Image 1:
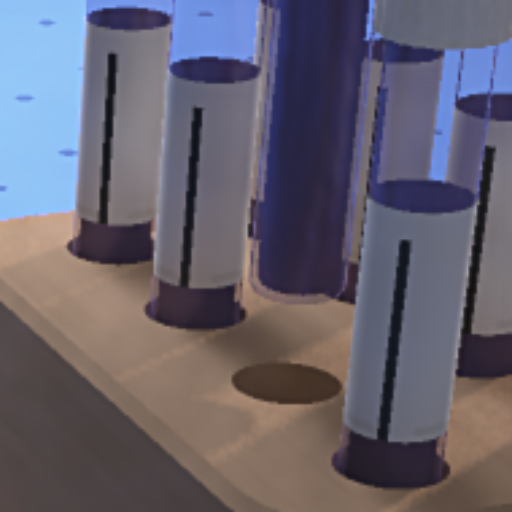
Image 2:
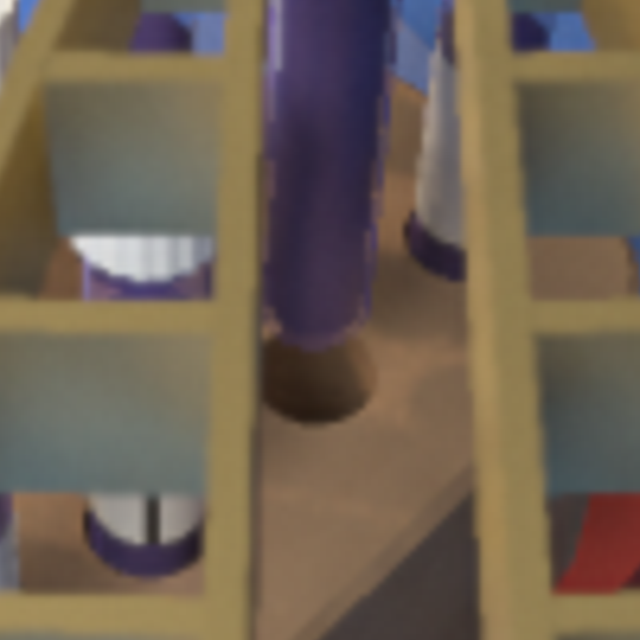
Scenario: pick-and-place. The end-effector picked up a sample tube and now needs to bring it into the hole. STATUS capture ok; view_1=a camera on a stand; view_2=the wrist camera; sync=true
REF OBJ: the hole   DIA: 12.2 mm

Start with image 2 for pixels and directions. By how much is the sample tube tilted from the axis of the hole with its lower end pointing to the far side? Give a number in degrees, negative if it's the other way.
0
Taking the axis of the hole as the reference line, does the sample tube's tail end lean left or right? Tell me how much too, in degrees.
0°
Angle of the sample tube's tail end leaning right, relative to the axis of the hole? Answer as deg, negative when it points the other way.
0
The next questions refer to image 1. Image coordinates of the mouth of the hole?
(286, 383)
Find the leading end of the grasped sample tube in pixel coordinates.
(296, 289)
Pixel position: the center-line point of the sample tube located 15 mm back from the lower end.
(309, 158)
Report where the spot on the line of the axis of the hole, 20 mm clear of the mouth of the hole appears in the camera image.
(303, 212)
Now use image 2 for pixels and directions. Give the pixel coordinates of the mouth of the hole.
(314, 373)
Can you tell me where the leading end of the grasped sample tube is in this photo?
(313, 307)
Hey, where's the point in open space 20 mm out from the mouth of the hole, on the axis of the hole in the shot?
(325, 247)
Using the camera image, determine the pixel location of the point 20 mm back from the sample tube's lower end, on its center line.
(323, 171)
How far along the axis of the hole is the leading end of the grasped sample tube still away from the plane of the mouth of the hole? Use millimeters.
11 mm
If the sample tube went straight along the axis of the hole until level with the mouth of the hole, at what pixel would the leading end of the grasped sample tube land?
(307, 374)
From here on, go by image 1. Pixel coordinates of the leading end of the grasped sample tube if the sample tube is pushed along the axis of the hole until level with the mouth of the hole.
(287, 381)
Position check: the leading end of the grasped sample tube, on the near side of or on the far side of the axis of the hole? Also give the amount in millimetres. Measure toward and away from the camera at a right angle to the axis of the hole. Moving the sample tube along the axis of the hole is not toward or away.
Far side, 1 mm
